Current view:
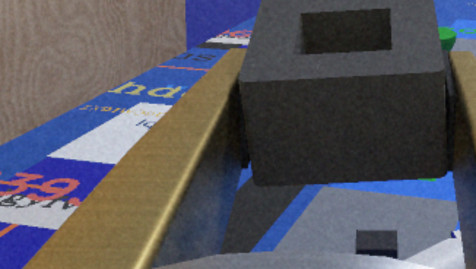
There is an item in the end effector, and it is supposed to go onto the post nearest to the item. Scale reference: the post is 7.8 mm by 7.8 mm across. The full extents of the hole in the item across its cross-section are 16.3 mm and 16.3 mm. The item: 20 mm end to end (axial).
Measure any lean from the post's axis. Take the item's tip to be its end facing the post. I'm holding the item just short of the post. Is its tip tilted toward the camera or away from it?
Away from the camera.
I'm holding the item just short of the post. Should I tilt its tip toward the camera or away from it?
Toward the camera.
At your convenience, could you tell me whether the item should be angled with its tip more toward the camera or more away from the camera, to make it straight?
Toward
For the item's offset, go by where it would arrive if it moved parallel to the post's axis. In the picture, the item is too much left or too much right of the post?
Too much left
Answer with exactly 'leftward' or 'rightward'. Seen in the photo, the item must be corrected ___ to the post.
rightward
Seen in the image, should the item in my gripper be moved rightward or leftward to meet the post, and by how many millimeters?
Rightward, 5 mm
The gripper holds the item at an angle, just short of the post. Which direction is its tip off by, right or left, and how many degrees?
Right, 4 degrees
